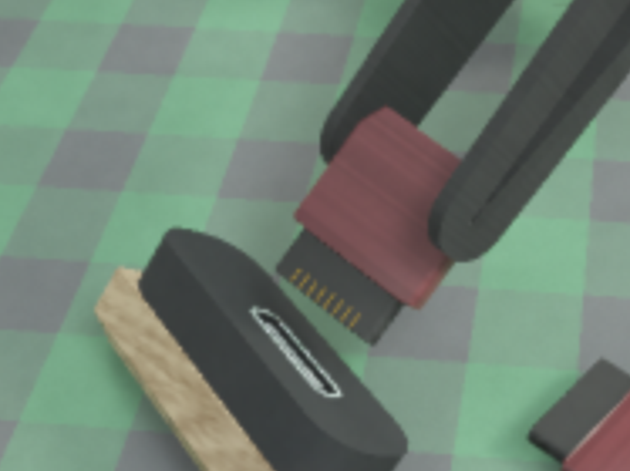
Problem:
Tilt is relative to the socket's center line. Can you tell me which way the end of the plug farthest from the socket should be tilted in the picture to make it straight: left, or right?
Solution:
Left
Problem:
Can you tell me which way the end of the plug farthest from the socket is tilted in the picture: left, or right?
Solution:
Right
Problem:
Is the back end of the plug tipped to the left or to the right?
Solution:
right
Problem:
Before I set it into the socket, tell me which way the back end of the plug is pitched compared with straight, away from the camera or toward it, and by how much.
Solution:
Away from the camera by 13°
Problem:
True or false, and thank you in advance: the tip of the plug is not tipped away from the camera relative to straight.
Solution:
True
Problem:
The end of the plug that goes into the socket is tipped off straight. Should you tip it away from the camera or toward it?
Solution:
away
